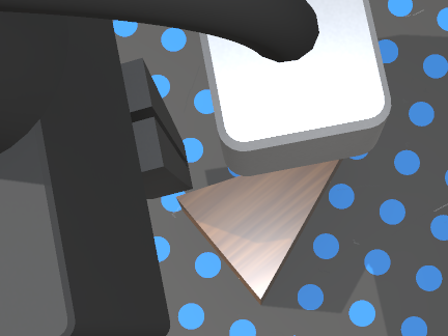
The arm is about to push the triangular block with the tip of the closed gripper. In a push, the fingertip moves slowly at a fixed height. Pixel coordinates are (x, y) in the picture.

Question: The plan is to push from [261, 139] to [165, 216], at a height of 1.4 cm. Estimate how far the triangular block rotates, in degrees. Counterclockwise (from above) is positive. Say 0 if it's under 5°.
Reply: 15
